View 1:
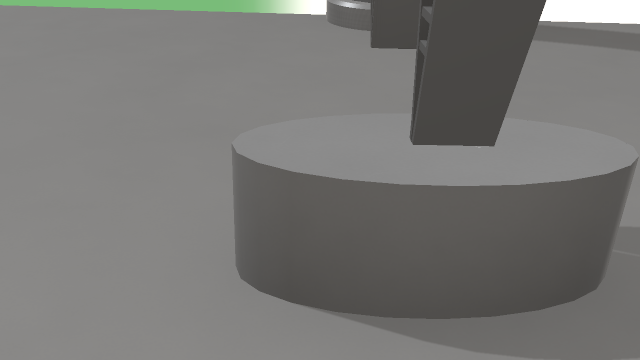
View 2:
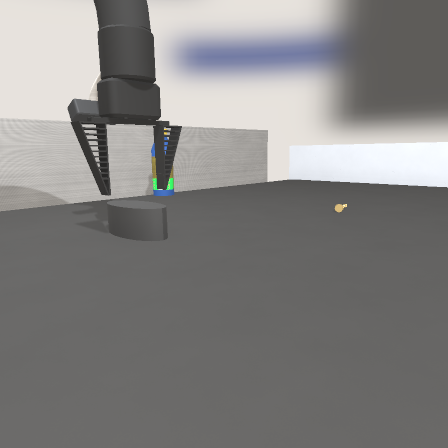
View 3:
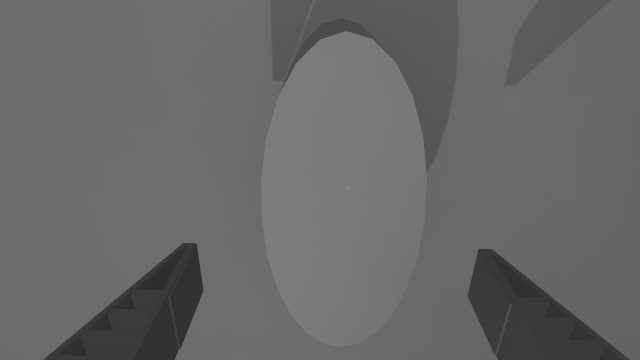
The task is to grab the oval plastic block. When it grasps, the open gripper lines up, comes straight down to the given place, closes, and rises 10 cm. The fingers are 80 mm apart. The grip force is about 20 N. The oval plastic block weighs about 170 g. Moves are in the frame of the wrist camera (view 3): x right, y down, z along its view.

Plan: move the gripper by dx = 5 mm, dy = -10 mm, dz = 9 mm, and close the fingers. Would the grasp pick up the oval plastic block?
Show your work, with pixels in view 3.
Open fingertips: (224, 229) and (477, 234)
Their height above the table: 45 mm
Way in: clear.
Between the pads: nothing. They close 4 mm short of it.
Answer: No

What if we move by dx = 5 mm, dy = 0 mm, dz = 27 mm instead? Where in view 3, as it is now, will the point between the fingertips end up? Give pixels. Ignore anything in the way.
(347, 253)

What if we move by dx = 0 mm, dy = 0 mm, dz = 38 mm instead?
(332, 248)

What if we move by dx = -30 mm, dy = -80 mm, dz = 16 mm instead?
(245, 19)

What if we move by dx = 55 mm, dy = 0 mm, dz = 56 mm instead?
(458, 241)

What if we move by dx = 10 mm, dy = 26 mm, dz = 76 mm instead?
(350, 287)
